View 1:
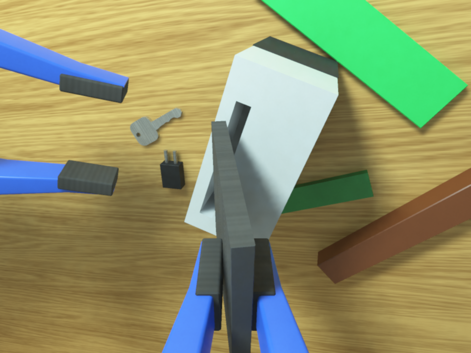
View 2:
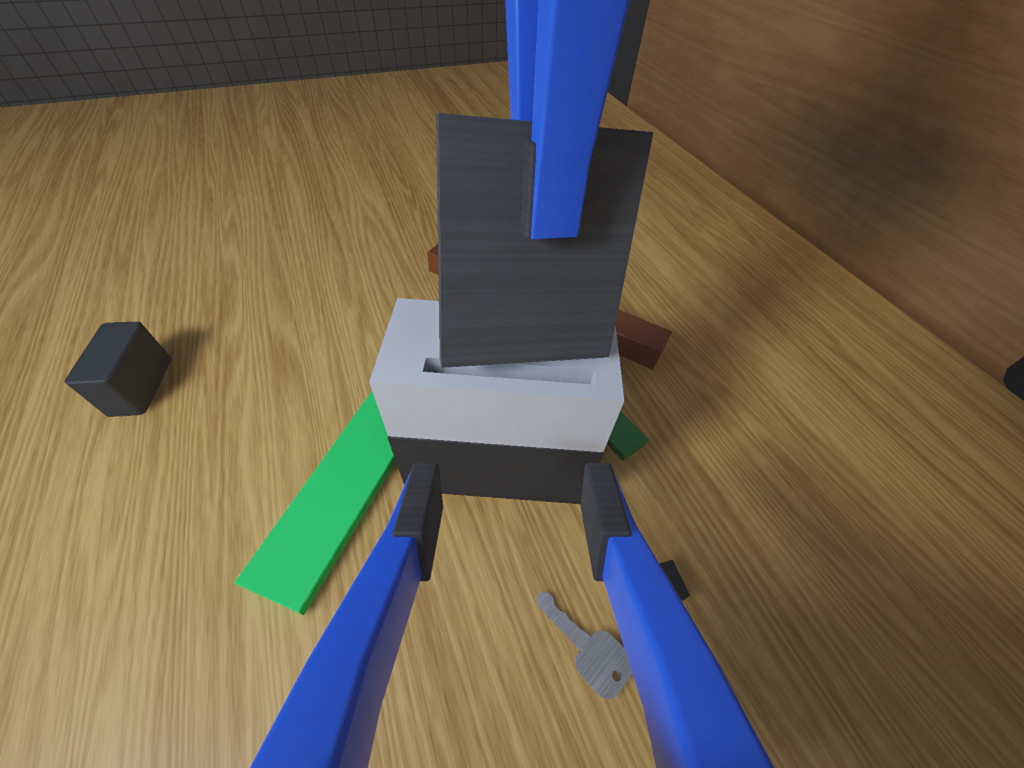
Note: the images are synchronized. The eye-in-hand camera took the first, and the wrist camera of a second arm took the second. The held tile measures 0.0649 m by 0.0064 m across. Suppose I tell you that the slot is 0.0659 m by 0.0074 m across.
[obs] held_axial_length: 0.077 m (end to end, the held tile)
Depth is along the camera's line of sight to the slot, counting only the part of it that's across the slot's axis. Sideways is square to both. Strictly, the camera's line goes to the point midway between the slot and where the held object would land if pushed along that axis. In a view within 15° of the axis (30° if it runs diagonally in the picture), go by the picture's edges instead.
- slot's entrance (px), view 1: (222, 164)
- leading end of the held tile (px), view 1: (220, 181)
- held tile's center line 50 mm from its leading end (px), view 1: (231, 257)
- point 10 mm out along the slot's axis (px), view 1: (217, 173)
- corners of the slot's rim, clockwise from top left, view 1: (236, 100), (251, 106), (212, 218), (199, 212)
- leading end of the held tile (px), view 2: (527, 358)
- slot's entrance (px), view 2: (509, 370)
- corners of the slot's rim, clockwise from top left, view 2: (425, 357), (594, 369), (596, 384), (422, 371)
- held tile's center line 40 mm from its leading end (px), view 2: (537, 250)
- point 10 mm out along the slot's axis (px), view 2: (510, 353)
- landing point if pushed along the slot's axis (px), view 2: (526, 367)
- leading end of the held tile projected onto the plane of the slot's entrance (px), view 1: (223, 177)
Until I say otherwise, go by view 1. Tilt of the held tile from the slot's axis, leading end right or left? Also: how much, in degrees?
left, 22°
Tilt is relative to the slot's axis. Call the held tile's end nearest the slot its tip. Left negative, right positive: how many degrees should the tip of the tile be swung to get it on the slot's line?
22°
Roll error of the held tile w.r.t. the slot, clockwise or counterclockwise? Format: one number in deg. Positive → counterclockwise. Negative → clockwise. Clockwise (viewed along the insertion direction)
+18
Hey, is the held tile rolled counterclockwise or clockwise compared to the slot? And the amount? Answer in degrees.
counterclockwise, 18°
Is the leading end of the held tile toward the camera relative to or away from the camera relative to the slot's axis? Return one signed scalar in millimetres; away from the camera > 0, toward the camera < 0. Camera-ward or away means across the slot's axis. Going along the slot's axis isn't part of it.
+5.7
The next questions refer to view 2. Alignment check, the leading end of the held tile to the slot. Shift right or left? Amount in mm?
left, 6.3 mm
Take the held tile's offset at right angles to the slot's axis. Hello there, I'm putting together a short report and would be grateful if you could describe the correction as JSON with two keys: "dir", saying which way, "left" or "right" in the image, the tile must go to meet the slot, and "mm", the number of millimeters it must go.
{"dir": "left", "mm": 6.3}
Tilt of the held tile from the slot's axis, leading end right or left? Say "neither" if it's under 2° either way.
neither
